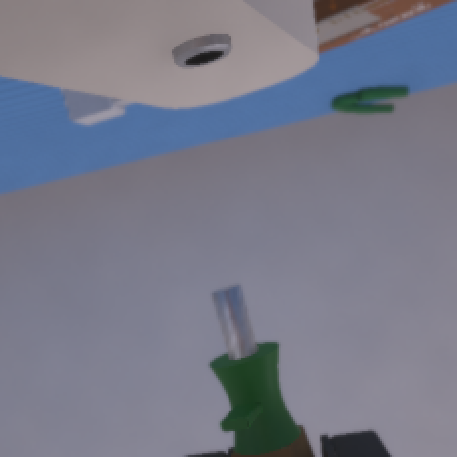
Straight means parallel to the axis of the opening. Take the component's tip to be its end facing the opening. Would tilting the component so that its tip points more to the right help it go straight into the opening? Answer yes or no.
yes

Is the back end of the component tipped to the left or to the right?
right

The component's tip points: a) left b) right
a

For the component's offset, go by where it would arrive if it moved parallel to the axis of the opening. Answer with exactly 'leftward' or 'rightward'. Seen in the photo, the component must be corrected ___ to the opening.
rightward

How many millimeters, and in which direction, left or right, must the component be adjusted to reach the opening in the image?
4 mm, right

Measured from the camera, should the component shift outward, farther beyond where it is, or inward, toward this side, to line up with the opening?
Outward
